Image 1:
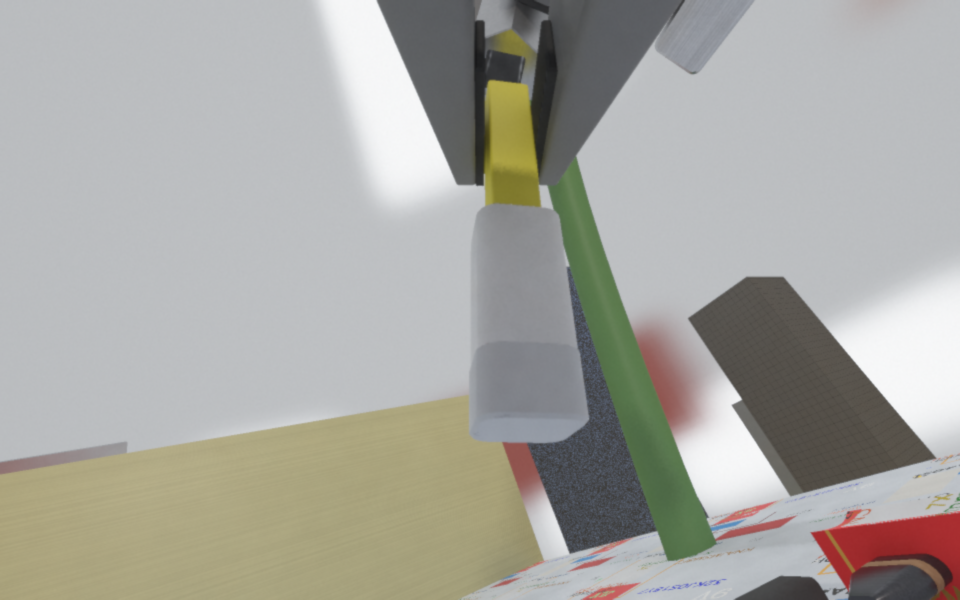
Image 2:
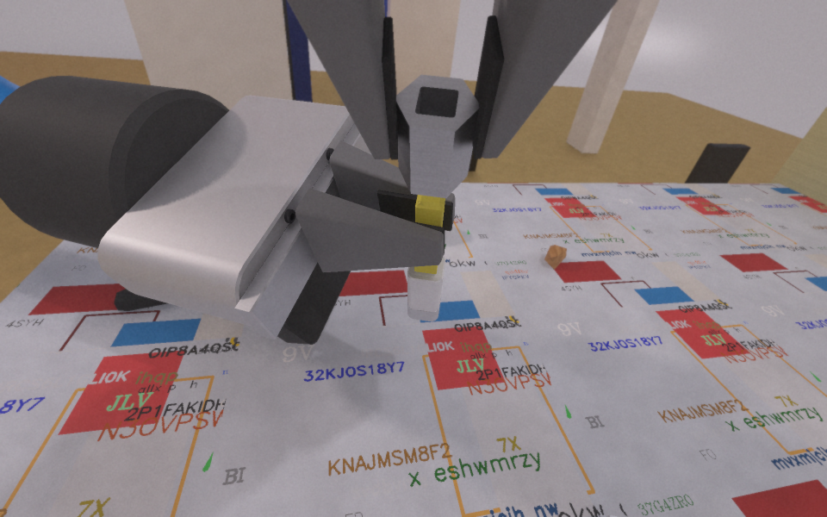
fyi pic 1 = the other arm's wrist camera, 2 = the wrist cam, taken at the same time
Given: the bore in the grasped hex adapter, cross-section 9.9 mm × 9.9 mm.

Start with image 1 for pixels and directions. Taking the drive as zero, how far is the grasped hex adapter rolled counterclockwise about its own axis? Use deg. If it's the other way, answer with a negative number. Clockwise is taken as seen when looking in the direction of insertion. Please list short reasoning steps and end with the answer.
Across its leading end, its midline runs from x=467, y=64 to x=539, y=80
Matched to the drive, that would run from x=467, y=64 to x=539, y=80
So it's rolled about 0°
So: 0
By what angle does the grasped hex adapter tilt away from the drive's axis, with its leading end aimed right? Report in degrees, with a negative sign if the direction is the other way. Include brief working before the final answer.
Leading end at x=503, y=72
20 mm back along its center line: x=510, y=33
If it were straight, that would be at x=500, y=30
The difference has a component of 10.2 px right
At about 3.59 px/mm, that's 10.2 / 3.59 = 2.8 mm
Its rear end leans asin(2.8 / 20) = 8° that way, so its leading end points left
So: -8
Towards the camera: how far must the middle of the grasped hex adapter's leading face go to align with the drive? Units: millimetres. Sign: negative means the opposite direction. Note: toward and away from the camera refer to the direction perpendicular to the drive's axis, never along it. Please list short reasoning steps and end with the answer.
Image 1: leading end at x=503, y=72, drive at x=504, y=96
Image 2: leading end at x=432, y=172, drive at x=431, y=195
Let g be the gap along the axis, d the offset away from image 1's camera, and s the offset to the right in image 1
s ≈ 0.0 mm
In image 1 it looks 5.6 mm out along the axis: 0.56 g - 0.83 d = 5.6
In image 2 it looks 0.0 mm across the axis (right is positive): 0.95 d - 0.32 s = 0.0
Solving: g = 10.0 mm, d = 0.0 mm
So: 0.0
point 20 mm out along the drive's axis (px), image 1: x=501, y=50
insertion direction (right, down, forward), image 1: [0.01, 0.86, -0.51]
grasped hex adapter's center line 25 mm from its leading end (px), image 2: x=436, y=106
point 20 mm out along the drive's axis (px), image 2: x=434, y=146
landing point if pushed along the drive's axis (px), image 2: x=431, y=195
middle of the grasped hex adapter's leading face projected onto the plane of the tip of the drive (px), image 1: x=504, y=96
